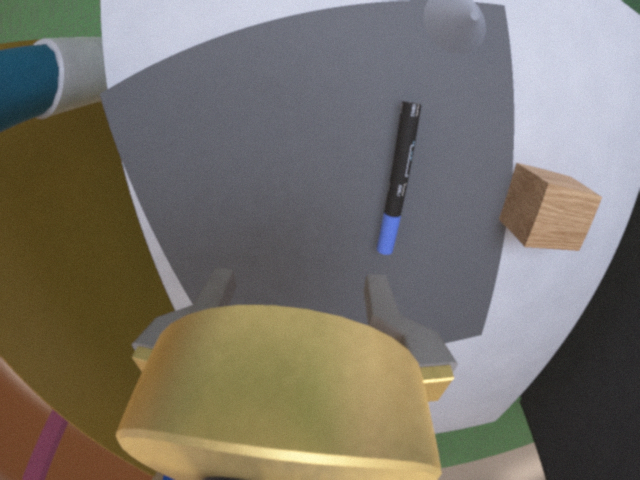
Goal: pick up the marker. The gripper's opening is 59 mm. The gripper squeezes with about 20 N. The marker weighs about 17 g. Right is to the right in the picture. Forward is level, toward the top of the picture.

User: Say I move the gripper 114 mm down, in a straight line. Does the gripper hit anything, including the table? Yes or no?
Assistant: No

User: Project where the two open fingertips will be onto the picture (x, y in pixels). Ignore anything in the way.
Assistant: (274, 186) and (349, 188)

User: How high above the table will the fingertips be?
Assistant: 28 mm
